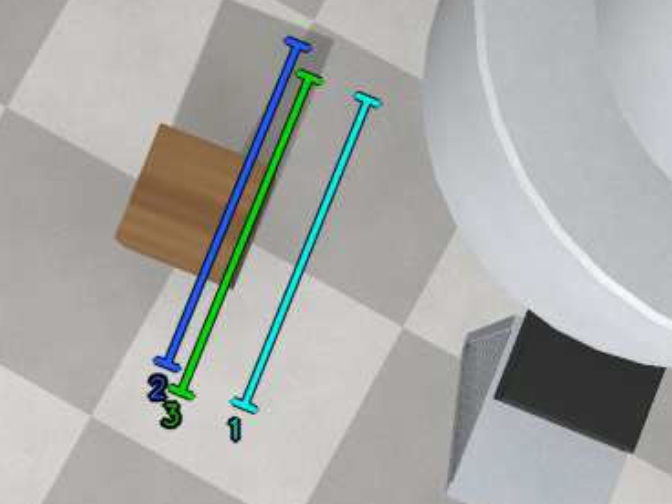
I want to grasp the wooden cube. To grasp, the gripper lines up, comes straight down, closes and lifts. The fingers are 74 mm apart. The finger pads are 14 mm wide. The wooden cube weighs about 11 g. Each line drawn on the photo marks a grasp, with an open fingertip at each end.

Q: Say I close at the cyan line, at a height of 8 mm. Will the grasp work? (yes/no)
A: no
